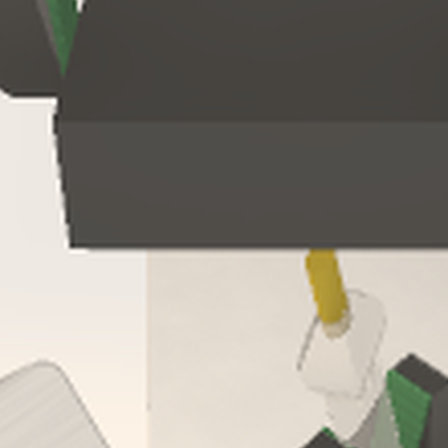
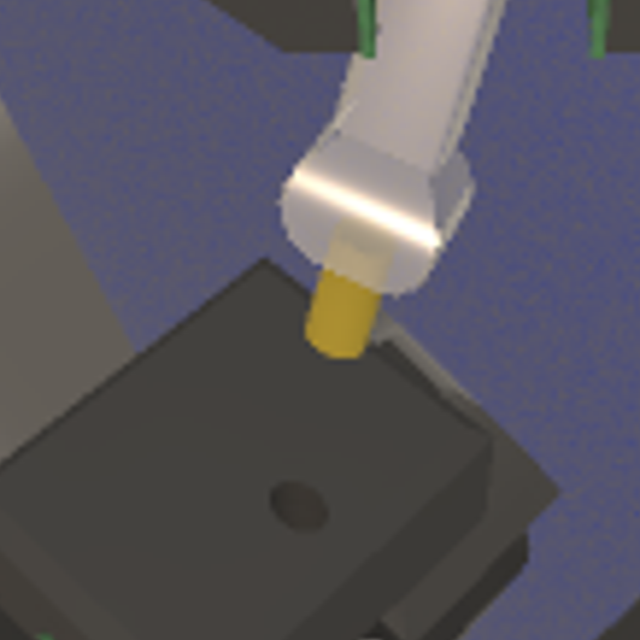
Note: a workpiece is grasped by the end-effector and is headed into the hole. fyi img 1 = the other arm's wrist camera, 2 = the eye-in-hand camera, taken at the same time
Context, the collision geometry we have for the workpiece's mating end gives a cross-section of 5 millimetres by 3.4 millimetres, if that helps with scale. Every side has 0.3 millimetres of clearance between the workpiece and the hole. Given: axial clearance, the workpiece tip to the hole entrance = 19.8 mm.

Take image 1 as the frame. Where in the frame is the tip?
(319, 257)

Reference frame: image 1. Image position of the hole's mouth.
(283, 118)

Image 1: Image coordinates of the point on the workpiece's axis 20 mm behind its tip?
(348, 365)

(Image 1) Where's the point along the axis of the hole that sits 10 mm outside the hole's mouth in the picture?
(282, 191)

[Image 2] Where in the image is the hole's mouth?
(298, 506)

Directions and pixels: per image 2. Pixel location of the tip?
(334, 340)

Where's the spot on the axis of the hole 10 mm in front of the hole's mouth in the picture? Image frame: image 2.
(297, 443)

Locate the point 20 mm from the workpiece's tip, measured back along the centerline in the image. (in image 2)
(389, 156)

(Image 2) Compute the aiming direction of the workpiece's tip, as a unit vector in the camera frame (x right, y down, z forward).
[-0.25, 0.74, 0.62]

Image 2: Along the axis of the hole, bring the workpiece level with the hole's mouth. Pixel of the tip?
(333, 474)

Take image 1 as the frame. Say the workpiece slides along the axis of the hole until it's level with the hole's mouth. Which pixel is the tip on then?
(323, 118)

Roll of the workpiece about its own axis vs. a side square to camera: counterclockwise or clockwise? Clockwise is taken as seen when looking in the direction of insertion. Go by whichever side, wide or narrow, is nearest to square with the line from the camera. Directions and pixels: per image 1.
counterclockwise

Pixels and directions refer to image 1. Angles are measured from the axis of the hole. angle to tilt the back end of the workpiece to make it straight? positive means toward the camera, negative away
+4°

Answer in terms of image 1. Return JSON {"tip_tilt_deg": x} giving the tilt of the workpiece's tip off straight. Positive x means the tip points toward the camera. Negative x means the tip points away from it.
{"tip_tilt_deg": 4}

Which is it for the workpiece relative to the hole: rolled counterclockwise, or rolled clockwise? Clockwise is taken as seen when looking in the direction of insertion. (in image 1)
counterclockwise

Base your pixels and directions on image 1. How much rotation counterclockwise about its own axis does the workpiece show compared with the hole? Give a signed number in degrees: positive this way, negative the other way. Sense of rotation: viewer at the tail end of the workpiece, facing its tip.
20

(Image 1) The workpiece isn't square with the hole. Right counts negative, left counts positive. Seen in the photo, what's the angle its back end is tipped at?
-12°

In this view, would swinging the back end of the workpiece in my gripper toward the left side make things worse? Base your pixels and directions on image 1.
No
